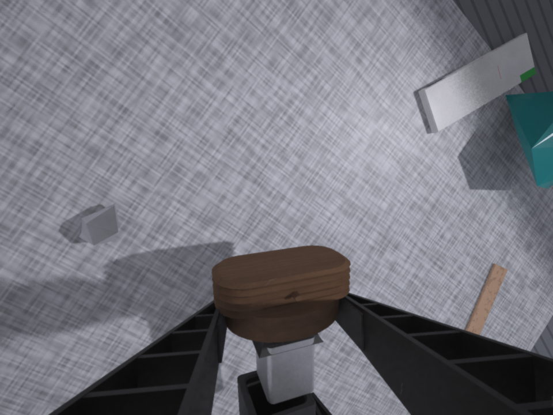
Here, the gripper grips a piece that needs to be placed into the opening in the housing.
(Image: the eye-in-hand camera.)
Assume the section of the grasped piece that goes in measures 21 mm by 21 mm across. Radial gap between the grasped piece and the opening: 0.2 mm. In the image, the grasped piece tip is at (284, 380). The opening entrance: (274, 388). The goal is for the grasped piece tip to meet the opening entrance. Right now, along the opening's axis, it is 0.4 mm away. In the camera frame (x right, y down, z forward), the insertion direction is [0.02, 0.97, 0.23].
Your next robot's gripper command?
Move the piece 4 mm to the left and 4 mm toward the viewer. Then push it straight in.
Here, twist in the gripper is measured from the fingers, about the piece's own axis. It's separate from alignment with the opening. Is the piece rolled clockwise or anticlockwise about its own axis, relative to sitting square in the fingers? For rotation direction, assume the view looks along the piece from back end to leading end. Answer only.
Anticlockwise
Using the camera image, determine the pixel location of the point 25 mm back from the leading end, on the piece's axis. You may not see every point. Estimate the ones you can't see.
(283, 332)
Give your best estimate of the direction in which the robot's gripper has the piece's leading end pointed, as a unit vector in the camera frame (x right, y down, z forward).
[0.02, 0.97, 0.23]
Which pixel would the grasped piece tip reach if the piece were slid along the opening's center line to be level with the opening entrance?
(284, 381)
